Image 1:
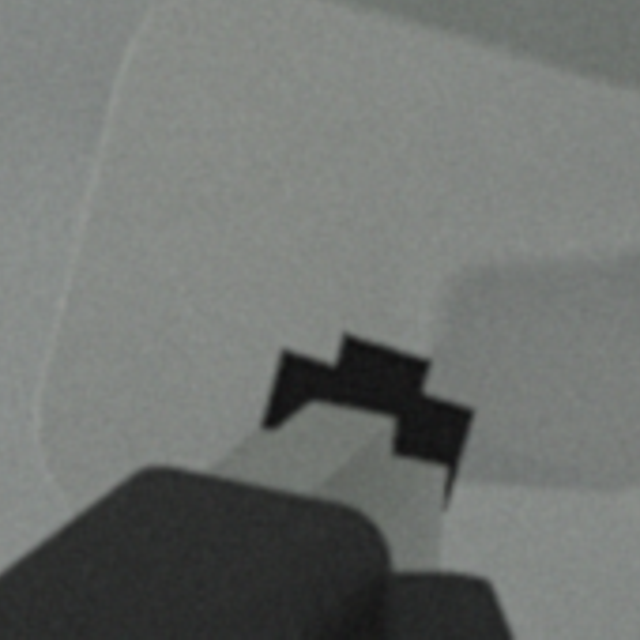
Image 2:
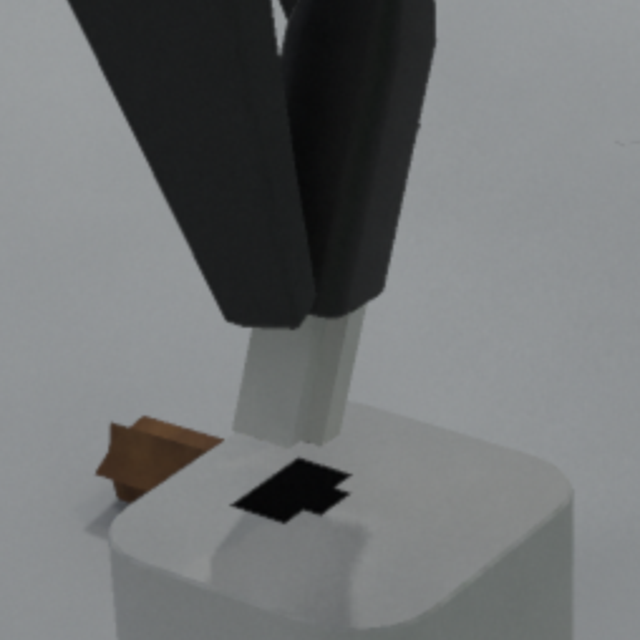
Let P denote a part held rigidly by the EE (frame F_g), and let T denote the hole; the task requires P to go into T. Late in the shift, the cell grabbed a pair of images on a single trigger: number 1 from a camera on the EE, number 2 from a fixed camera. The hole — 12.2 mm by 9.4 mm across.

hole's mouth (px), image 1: (363, 430)
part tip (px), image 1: (348, 502)
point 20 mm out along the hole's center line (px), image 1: (323, 608)
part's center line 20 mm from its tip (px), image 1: (215, 626)
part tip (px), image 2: (282, 427)
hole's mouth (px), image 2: (291, 490)
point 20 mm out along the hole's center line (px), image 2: (282, 319)
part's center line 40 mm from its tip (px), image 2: (357, 56)
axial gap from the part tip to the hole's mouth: 7.3 mm
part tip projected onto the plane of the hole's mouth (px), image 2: (285, 488)
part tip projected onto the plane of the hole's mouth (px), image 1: (361, 441)

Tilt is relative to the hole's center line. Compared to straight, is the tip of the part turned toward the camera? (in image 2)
Yes

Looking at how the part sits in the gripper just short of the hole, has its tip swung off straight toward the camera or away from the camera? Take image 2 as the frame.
Its tip has swung 9.0° toward the camera.

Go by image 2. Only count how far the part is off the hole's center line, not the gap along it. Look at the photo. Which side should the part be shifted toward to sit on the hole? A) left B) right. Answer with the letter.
B

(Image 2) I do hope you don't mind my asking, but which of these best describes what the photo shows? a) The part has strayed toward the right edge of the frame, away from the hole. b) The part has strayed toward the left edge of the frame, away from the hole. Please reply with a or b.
b

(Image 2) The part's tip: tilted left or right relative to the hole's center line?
left

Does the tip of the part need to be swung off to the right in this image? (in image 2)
Yes.

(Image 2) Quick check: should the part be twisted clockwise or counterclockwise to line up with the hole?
clockwise

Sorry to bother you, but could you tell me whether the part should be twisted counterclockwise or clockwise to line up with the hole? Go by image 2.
Clockwise
